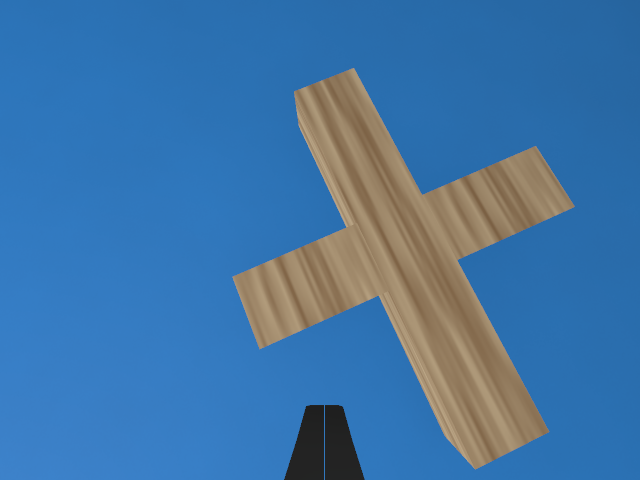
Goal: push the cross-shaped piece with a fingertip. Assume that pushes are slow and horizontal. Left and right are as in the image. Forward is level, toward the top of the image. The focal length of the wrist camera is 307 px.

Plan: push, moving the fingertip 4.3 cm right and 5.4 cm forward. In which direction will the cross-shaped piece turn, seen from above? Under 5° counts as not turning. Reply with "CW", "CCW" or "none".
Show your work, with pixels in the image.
The push goes from (324, 412) to (443, 247).
In the image, it goes mostly up.
The center of mass is at (398, 247). Projected to the push's height, it's at (402, 244).
The push's line passes right of the center of mass.
Pushing up, right of the center of mass, turns it counterclockwise.
Answer: CCW

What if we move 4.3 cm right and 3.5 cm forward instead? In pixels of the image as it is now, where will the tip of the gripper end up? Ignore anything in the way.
(449, 301)

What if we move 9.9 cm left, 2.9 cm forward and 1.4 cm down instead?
(72, 319)
